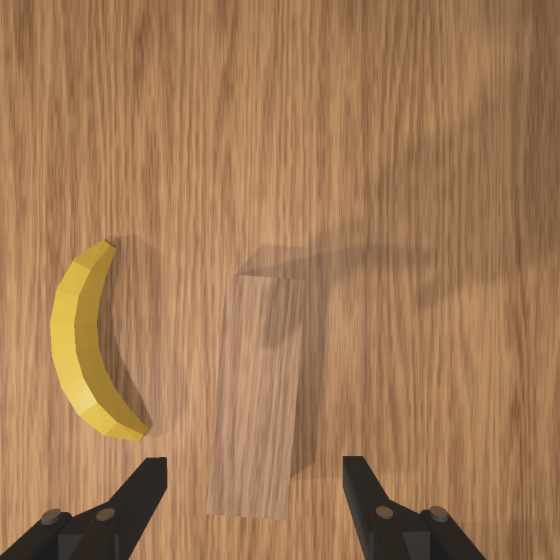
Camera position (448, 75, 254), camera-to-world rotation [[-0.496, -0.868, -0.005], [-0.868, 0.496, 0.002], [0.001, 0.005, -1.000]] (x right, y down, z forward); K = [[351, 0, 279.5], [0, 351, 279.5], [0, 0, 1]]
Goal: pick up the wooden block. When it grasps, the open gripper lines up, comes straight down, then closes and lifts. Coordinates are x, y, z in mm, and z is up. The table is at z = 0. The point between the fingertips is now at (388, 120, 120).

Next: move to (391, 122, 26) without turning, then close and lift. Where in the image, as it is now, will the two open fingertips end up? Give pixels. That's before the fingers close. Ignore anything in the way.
(207, 390) and (311, 390)

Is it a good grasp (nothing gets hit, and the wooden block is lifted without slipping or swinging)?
Yes.

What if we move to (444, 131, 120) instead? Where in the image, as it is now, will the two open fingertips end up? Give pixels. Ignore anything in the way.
(70, 360) and (246, 359)

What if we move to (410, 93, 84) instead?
(216, 365) and (354, 364)

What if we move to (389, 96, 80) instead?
(233, 402) and (368, 401)

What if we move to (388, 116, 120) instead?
(176, 467) and (351, 466)
